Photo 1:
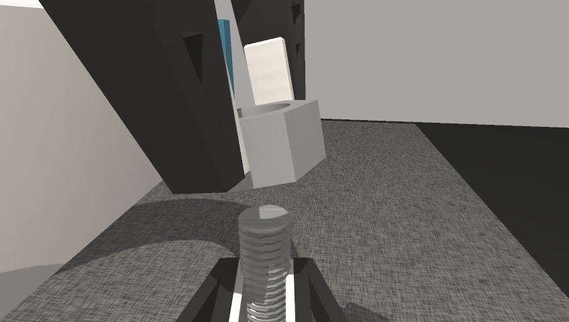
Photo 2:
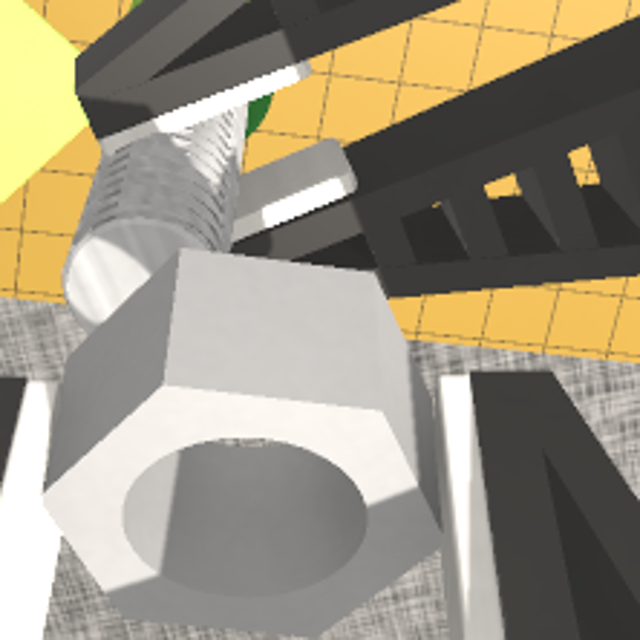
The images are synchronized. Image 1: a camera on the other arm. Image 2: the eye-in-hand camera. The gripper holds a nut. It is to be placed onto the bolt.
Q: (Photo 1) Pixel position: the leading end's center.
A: (263, 169)
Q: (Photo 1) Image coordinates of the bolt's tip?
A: (264, 216)
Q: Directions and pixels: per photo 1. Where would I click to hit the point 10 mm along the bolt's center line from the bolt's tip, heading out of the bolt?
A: (263, 164)
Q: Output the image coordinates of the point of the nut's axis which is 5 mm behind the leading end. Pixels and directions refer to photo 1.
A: (256, 136)
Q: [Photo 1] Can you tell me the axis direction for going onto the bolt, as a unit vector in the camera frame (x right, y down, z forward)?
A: [0.00, 0.94, 0.33]
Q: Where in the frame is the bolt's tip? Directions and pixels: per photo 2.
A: (142, 290)
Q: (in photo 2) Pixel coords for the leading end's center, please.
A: (252, 373)
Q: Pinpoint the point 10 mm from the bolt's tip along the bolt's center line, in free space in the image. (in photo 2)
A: (116, 398)
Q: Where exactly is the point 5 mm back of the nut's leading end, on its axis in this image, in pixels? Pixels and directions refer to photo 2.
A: (248, 456)
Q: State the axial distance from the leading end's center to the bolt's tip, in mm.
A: 12.2
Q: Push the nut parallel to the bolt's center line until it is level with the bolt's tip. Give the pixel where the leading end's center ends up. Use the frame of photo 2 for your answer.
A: (263, 243)
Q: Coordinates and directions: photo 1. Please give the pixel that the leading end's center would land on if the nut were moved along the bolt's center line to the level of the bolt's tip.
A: (264, 241)
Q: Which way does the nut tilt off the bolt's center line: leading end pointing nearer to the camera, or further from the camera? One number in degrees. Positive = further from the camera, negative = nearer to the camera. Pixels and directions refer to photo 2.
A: -10
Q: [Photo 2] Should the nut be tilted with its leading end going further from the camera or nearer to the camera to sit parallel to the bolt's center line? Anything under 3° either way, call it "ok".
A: Further
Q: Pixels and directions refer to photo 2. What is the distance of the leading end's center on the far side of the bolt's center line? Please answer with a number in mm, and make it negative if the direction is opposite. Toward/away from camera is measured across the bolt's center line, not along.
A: -4.4
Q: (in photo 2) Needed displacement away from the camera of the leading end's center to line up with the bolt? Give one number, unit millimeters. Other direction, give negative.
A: 4.4
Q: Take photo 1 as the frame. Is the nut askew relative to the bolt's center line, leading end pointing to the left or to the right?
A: Right
